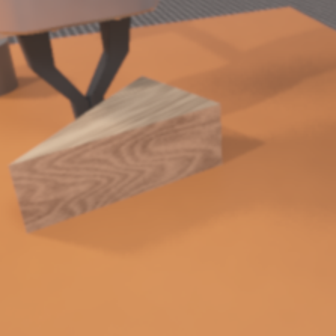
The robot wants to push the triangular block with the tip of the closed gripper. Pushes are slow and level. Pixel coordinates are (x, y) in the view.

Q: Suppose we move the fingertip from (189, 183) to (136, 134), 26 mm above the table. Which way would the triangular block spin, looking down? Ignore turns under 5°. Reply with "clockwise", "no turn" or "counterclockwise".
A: no turn
